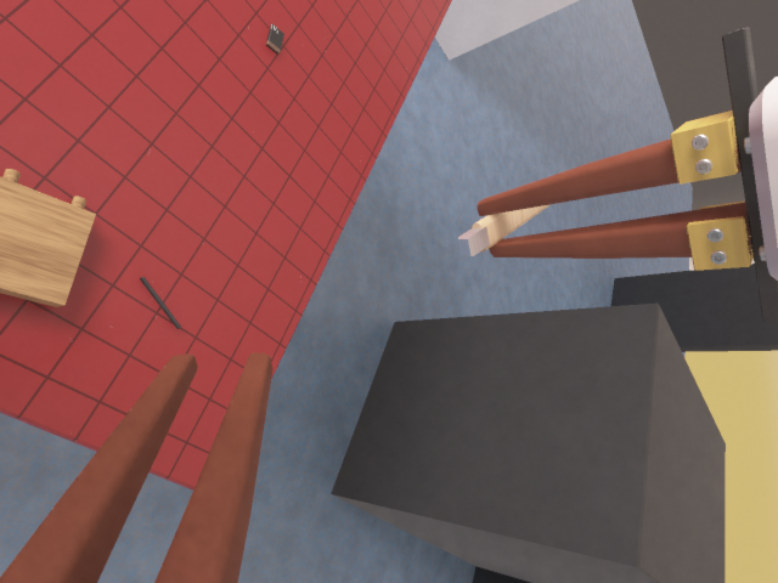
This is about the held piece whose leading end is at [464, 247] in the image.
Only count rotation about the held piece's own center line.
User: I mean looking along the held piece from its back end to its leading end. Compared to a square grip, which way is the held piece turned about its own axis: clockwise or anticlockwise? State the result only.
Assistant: anticlockwise
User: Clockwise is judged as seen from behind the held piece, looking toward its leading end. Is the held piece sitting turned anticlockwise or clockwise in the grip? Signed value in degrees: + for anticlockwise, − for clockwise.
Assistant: 8
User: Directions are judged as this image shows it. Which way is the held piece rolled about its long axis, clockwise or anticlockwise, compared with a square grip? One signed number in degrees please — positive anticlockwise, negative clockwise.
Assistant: -8
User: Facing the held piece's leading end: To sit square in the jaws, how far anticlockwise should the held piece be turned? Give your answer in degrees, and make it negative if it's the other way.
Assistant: 8
